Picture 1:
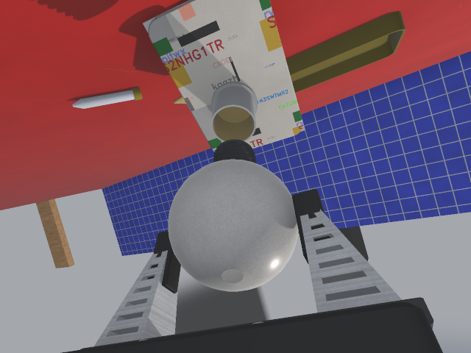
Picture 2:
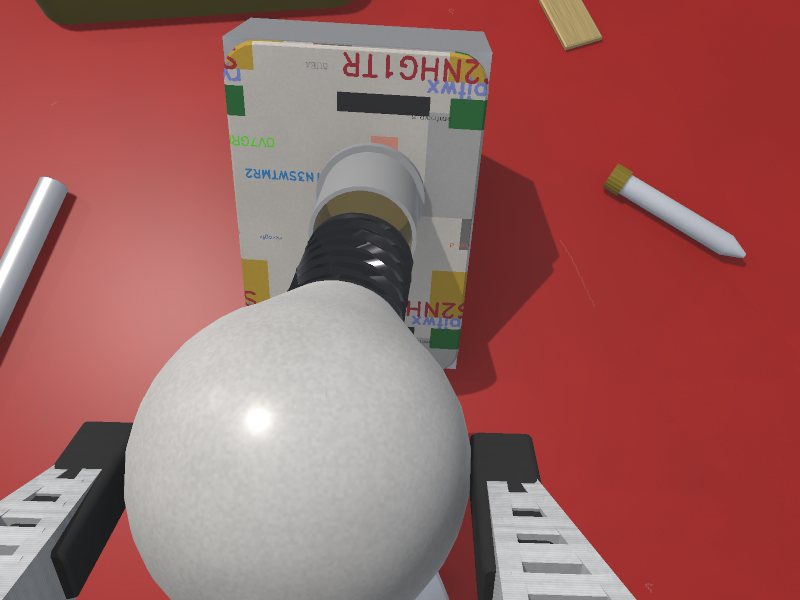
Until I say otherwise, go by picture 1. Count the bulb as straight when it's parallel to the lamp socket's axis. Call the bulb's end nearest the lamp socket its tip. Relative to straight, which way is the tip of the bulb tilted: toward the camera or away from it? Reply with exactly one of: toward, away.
away

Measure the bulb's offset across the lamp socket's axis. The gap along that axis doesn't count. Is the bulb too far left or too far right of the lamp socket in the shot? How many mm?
Right, 1.5 mm

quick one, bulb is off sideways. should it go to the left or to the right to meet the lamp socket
to the left

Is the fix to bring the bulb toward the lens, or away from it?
Toward the lens, 7.2 mm.

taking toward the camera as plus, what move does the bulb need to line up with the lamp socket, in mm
+7.2 mm
